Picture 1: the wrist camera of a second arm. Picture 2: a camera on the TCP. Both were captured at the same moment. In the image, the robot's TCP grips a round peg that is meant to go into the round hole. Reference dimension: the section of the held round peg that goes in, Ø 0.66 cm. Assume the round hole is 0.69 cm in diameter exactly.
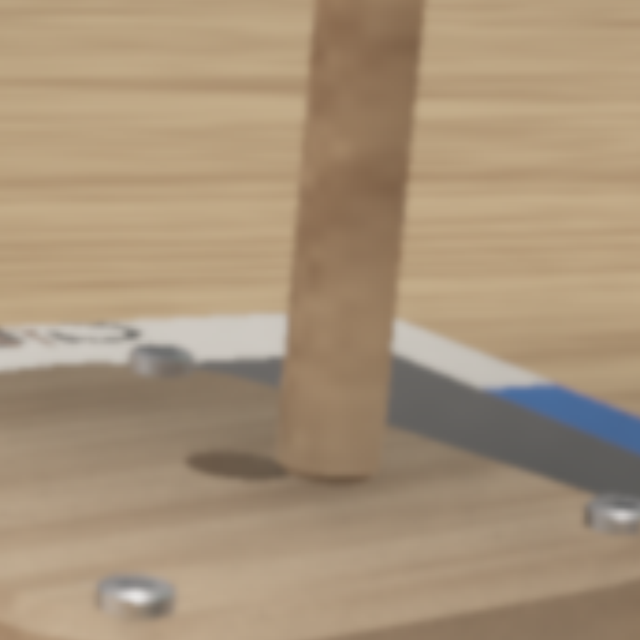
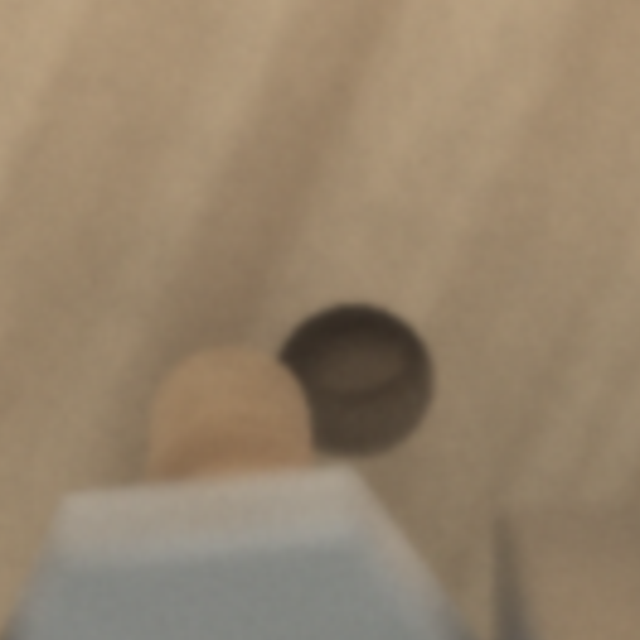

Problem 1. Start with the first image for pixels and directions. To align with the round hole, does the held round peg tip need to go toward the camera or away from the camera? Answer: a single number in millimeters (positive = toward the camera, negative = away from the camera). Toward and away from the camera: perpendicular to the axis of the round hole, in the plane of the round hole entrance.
-1
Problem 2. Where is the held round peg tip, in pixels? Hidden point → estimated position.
(327, 473)
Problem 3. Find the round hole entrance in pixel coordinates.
(239, 465)
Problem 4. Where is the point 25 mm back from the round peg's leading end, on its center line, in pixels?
(364, 63)
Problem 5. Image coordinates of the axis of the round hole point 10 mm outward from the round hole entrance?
(252, 305)
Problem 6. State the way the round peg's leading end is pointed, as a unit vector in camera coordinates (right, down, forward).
[-0.10, 0.94, 0.33]
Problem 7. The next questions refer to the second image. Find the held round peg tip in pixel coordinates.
(230, 417)
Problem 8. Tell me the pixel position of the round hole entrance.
(353, 381)
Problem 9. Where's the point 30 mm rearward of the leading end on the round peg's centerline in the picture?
(232, 632)
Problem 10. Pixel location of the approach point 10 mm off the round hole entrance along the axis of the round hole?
(361, 441)
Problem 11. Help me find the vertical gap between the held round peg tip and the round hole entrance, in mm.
0 mm
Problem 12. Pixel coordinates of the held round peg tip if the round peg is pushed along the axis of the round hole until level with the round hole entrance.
(230, 416)
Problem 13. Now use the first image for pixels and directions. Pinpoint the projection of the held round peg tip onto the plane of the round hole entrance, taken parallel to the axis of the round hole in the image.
(327, 475)
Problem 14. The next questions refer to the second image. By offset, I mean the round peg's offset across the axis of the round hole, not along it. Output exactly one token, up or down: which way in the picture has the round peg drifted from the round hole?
down
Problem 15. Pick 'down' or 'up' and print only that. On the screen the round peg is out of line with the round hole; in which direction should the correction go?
up
